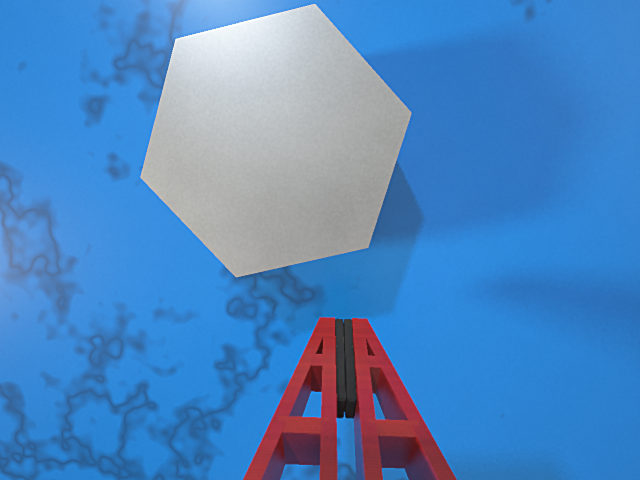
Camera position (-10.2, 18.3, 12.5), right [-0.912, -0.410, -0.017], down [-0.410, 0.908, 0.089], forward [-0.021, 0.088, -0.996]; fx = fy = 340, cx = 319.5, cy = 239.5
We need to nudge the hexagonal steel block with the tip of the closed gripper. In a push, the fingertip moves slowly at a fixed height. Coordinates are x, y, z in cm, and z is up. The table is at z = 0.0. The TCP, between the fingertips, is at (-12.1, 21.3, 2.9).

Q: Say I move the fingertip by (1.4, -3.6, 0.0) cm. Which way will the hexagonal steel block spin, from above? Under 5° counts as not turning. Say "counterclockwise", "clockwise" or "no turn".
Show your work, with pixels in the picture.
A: The push goes from (342, 328) to (352, 193).
In the picture, it goes mostly up.
The center of mass is at (282, 156). Projected to the push's height, it's at (277, 149).
The push's line passes right of the center of mass.
Pushing up, right of the center of mass, turns it counterclockwise.
Answer: counterclockwise
